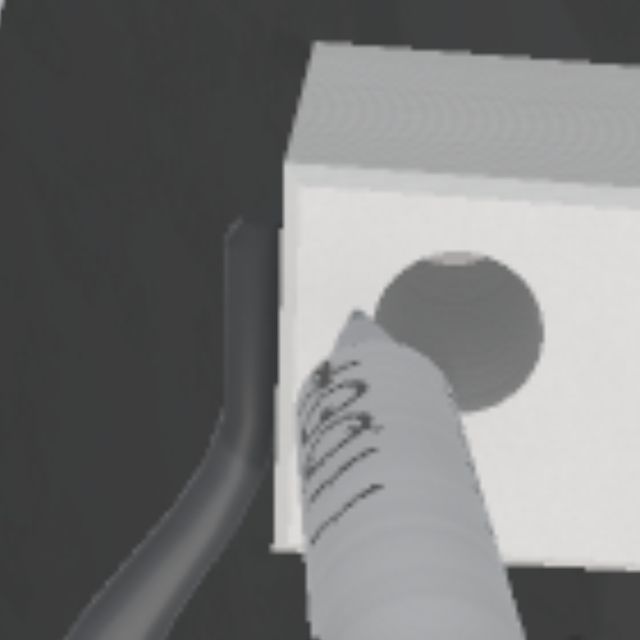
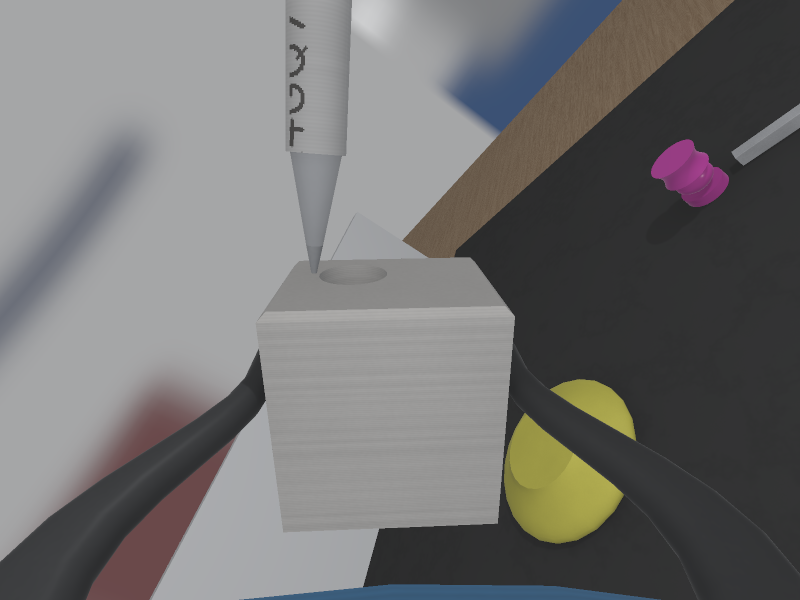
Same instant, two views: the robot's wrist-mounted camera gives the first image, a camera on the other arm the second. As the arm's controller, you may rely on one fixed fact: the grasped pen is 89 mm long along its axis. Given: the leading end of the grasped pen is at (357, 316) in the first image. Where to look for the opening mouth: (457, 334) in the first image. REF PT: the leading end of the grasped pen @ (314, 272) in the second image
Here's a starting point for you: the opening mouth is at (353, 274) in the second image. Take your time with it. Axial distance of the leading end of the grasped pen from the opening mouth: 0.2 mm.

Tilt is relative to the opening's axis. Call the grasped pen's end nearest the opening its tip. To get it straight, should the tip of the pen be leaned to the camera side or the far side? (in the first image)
Lean it 2.1° to the camera side.
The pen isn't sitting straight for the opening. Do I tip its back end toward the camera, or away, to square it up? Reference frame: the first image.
Away
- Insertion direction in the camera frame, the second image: [0.01, 0.94, 0.34]
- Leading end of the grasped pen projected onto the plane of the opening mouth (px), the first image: (357, 315)
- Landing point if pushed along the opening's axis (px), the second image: (314, 273)
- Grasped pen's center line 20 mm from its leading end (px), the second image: (316, 169)
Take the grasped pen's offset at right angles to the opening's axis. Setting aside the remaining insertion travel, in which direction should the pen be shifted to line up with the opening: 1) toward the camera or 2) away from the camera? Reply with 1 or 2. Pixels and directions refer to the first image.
2
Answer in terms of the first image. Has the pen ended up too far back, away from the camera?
No
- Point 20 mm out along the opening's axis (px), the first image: (460, 433)
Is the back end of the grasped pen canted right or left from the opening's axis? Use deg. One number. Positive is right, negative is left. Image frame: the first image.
5.1
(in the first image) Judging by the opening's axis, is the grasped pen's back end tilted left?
No
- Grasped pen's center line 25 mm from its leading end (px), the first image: (378, 430)
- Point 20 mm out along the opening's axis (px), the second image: (348, 169)
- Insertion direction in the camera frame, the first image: [-0.05, -0.45, 0.89]
